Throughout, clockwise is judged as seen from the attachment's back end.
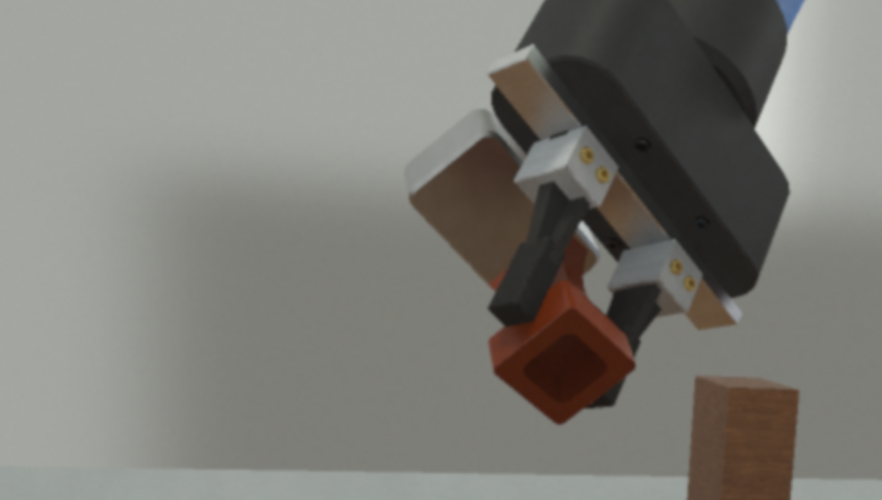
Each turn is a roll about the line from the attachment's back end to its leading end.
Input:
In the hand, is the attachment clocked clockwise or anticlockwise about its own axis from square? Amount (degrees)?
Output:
4 degrees clockwise
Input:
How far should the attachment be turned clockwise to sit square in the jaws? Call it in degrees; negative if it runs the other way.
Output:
-4
